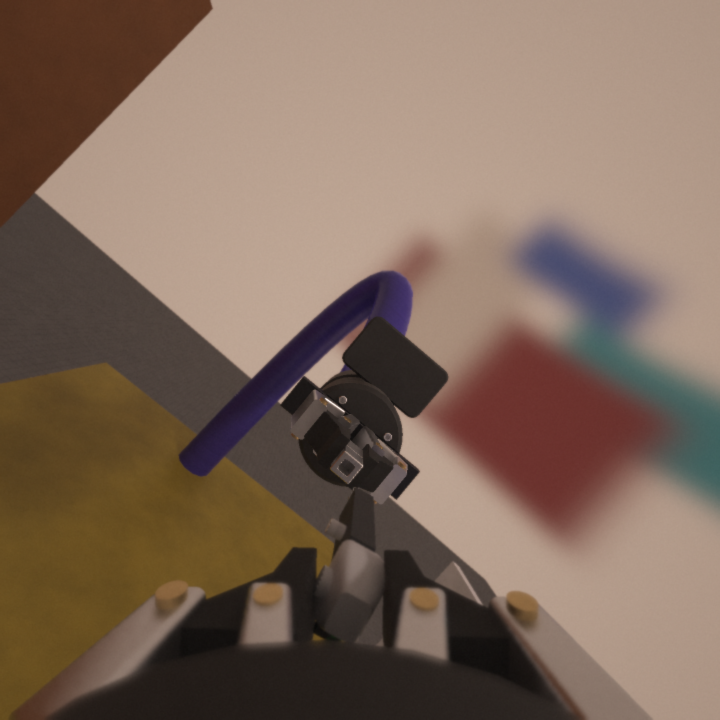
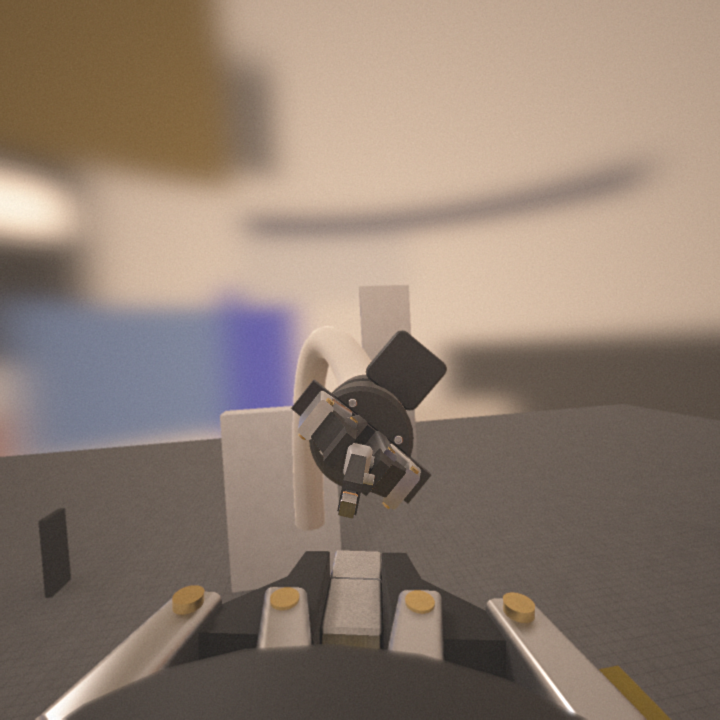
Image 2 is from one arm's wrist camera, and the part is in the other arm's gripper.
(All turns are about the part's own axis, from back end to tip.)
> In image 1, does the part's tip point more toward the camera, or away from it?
away
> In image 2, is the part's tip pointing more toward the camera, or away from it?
toward
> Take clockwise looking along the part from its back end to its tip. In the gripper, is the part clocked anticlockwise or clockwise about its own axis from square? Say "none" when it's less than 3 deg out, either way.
clockwise
